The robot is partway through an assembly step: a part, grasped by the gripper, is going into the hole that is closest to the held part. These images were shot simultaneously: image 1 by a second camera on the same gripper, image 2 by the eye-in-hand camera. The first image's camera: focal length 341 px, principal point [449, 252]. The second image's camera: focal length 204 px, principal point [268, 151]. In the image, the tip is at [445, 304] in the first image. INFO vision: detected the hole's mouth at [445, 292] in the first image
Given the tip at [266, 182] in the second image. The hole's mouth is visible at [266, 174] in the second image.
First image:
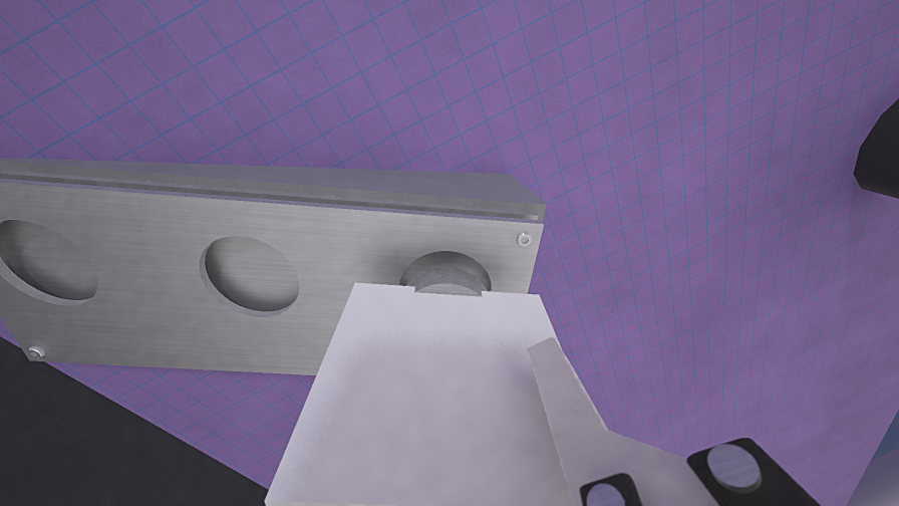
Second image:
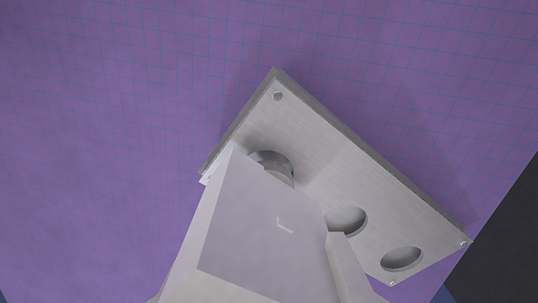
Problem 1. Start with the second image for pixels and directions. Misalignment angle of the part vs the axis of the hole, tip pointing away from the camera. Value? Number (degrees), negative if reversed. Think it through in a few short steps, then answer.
If it were straight, the part would be seen about 37° from end-on
It's seen about 37° from end-on
Its rear end leans 37 - 37 = 0°
Answer: 0
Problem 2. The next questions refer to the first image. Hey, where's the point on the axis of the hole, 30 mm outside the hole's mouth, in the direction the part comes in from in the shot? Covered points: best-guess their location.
[445, 354]
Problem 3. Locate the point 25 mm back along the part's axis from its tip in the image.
[445, 360]
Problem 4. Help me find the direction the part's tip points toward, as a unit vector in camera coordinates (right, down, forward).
[-0.01, -0.48, 0.88]
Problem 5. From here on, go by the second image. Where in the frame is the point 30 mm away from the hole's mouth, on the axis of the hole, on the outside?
[266, 212]
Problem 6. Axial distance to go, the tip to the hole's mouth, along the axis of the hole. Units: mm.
7.1 mm
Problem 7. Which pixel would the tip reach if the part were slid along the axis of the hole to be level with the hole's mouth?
[266, 174]
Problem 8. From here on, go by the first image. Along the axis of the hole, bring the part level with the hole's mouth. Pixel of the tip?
[445, 292]
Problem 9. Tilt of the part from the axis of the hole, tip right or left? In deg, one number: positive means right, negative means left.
0
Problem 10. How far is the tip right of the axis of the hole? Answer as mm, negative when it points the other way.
0.0
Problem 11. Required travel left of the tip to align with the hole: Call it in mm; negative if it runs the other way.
0.0
